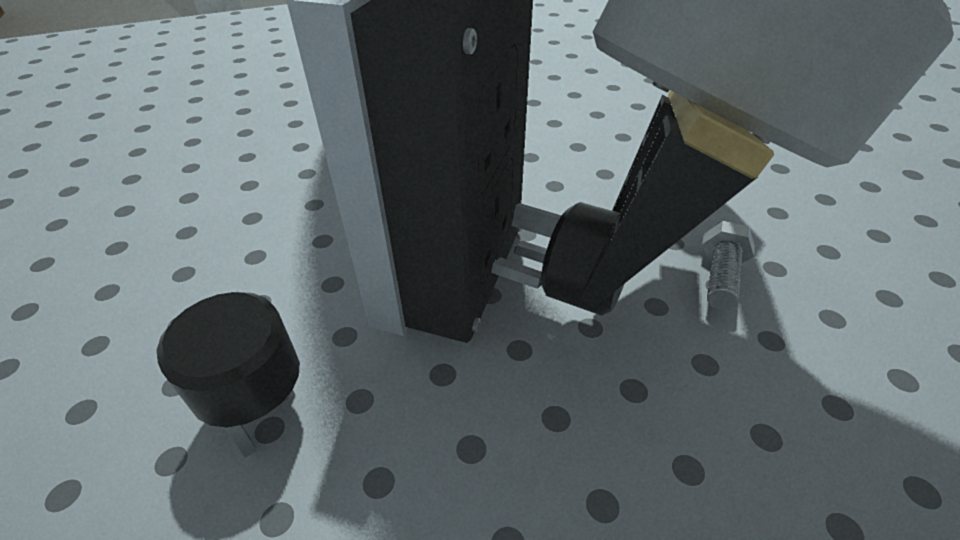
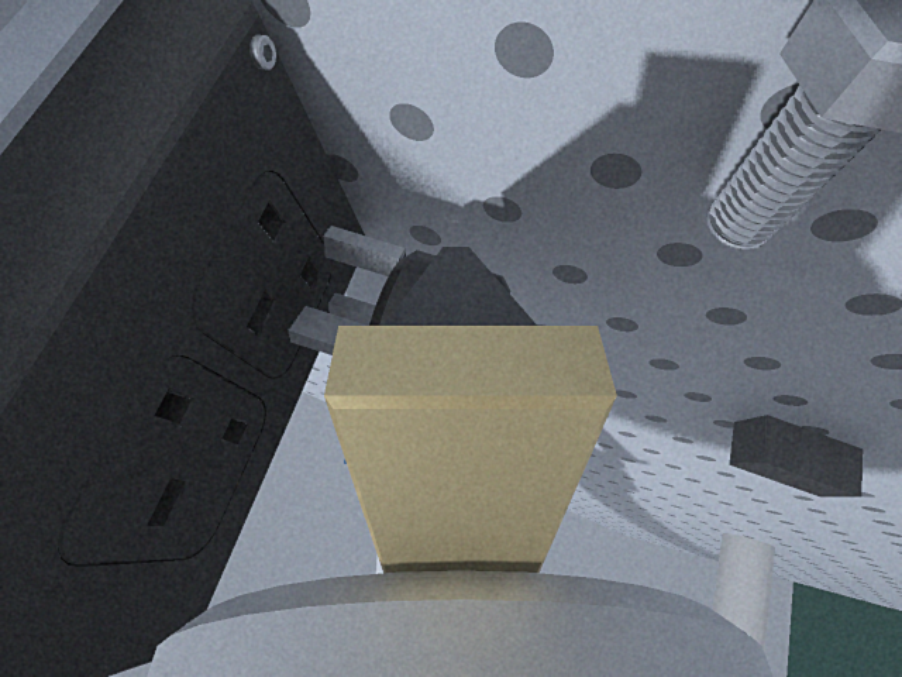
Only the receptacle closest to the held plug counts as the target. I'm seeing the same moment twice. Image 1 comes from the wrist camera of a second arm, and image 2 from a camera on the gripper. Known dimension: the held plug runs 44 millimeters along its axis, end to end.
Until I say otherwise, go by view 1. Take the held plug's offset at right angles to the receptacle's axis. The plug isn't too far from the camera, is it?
No, it isn't.
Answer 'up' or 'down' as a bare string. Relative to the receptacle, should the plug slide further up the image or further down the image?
up
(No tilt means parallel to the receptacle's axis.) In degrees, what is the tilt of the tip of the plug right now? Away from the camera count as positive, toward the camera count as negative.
+7°
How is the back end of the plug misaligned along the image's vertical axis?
Tilted down
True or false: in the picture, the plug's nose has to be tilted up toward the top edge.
False
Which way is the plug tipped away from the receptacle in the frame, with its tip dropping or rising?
rising
